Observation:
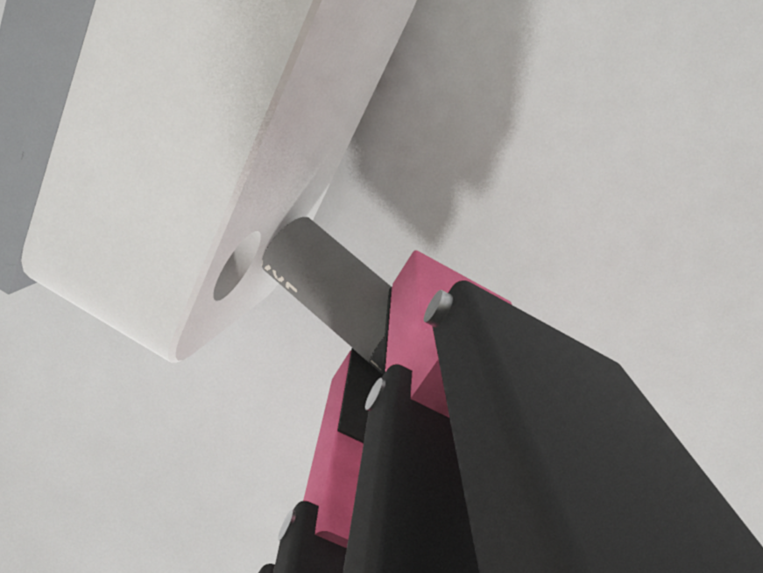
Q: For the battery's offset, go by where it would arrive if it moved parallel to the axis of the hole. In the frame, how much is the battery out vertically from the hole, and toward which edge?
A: 8.6 mm, toward the top edge
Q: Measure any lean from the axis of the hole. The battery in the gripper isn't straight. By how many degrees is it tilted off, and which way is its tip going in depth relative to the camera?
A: 10°, tip away from the camera
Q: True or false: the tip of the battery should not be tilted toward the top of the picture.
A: True
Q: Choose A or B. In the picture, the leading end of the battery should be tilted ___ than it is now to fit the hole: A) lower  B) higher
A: A
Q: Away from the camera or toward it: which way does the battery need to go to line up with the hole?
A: toward
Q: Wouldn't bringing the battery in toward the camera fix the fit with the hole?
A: Yes
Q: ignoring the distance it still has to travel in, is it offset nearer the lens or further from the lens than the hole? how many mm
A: further from the lens, 16.0 mm
